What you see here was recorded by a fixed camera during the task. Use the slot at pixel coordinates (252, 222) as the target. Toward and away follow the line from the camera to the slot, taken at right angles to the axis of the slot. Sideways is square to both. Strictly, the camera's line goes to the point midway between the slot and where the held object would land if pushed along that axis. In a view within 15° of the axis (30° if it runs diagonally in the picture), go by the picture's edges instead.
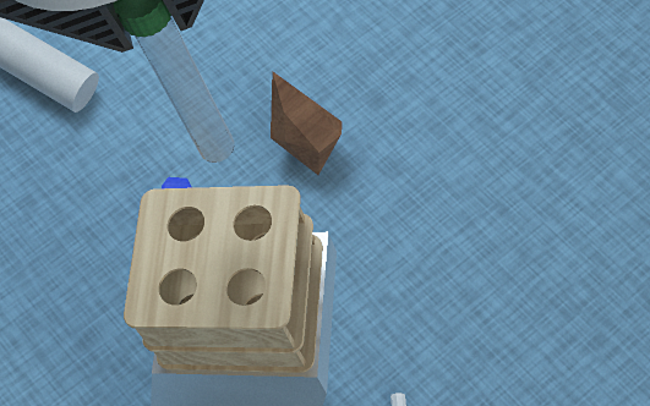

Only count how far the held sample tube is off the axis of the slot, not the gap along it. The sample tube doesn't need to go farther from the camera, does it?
No, it doesn't.
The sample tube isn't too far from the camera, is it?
Yes, it is.
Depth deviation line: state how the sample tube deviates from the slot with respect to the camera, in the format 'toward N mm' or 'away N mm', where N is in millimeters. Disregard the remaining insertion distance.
away 15.0 mm
